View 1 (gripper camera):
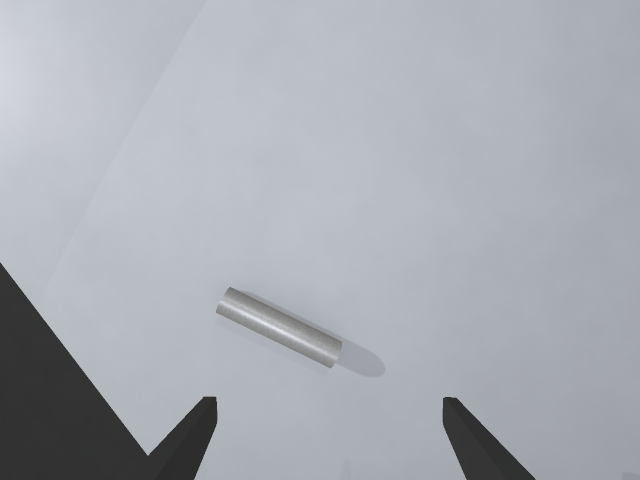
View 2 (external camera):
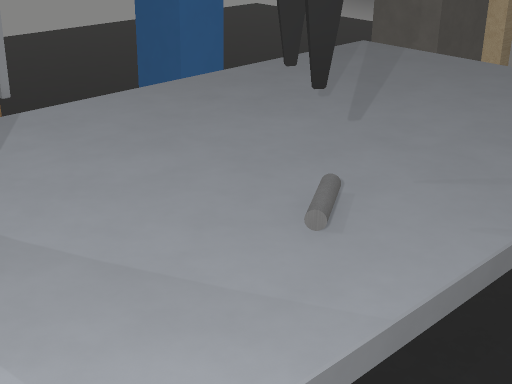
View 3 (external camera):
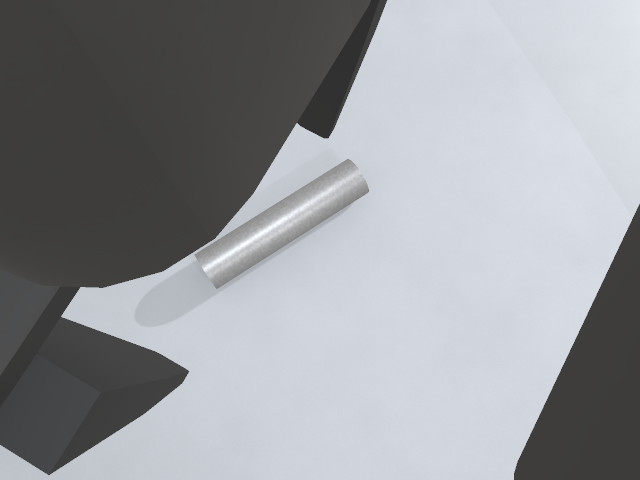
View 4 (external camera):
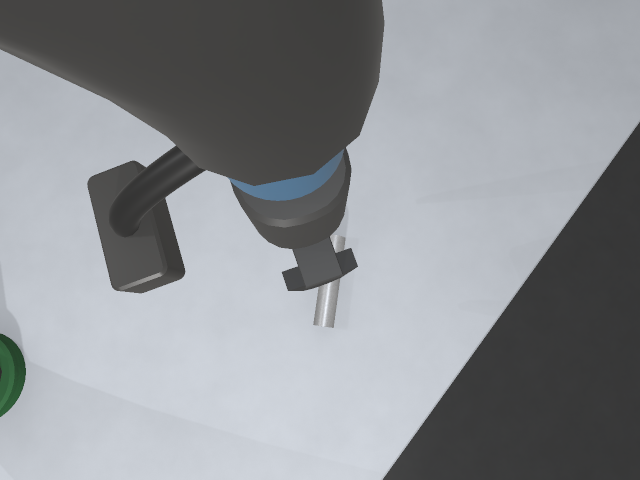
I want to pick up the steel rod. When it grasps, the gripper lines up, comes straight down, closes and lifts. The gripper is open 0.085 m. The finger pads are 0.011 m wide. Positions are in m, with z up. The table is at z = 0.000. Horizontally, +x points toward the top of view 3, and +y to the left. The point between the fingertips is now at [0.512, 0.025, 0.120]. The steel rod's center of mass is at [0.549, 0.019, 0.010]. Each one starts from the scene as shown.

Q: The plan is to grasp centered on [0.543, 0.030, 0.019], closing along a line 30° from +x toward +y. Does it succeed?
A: No

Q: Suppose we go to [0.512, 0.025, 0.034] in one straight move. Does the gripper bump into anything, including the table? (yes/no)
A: no
